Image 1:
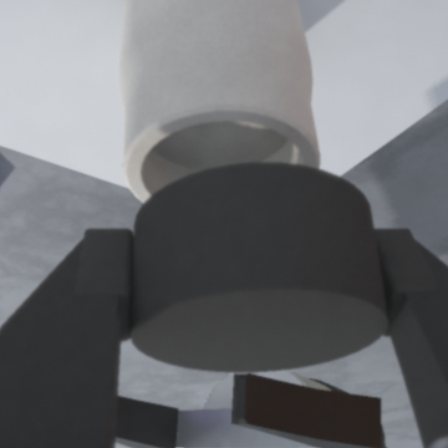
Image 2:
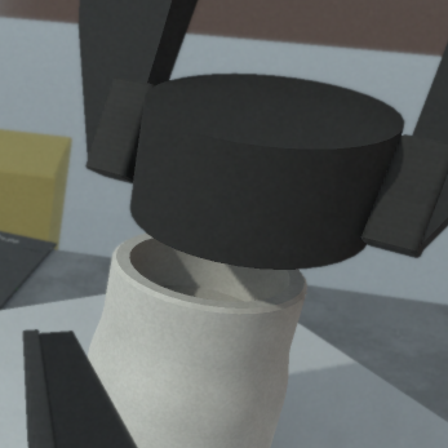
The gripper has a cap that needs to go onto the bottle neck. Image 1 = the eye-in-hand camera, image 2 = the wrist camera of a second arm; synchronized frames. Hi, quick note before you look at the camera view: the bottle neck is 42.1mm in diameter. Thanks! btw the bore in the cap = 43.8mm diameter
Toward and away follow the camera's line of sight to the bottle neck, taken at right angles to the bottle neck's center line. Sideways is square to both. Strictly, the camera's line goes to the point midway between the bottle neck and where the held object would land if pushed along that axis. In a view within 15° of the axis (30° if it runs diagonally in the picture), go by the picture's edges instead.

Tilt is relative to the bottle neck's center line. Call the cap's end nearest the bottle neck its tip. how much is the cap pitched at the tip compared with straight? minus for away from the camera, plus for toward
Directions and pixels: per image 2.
-2°
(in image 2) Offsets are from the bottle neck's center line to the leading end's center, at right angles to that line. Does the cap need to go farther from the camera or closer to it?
Farther from the camera, by 2 mm.
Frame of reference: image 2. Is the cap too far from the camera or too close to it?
Too close to the camera, by 2 mm.
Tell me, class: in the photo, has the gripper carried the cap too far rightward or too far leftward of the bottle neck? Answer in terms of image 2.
It has carried it too far rightward.
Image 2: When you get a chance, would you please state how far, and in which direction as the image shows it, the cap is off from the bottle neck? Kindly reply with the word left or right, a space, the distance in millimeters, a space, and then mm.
right 5 mm
